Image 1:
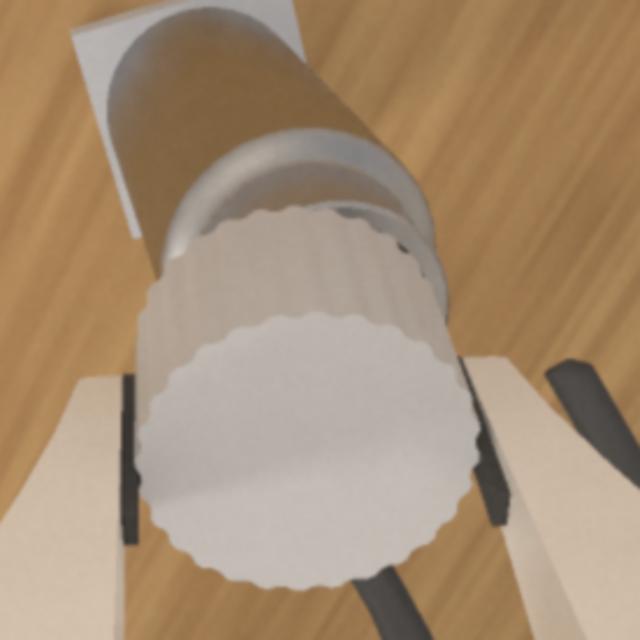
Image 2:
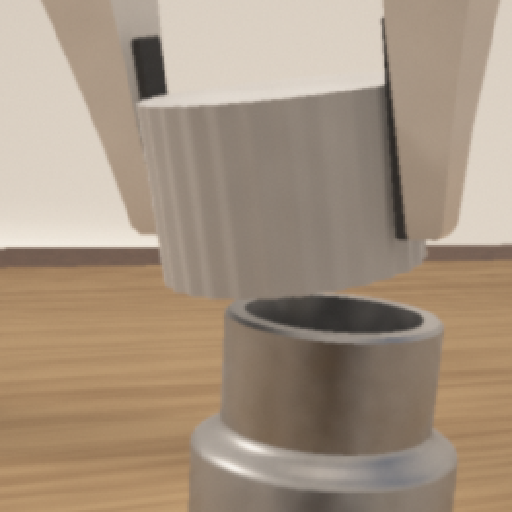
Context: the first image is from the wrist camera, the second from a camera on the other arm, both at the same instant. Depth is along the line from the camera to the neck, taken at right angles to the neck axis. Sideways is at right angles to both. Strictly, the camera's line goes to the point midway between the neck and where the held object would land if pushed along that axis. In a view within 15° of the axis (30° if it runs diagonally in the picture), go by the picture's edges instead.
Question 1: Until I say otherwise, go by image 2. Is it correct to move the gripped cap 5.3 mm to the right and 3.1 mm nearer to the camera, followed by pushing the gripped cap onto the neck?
Not yet. Swing the gripped cap's rear end 9.6 deg to the right and 3.3 deg further from the camera, pivoting on its leading end. Then make that move, and guide it straight on.
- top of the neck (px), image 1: [332, 319]
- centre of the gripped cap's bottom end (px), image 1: [287, 344]
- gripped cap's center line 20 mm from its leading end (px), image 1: [306, 455]
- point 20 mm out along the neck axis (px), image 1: [380, 398]
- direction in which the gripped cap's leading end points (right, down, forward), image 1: [-0.03, -0.55, 0.84]
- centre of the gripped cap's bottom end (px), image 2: [295, 265]
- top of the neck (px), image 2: [334, 312]
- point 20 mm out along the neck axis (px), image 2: [347, 144]
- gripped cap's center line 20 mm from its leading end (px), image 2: [277, 96]
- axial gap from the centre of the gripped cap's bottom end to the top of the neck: 5.0 mm
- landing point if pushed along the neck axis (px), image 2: [292, 304]
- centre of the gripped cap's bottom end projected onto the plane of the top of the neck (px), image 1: [278, 325]
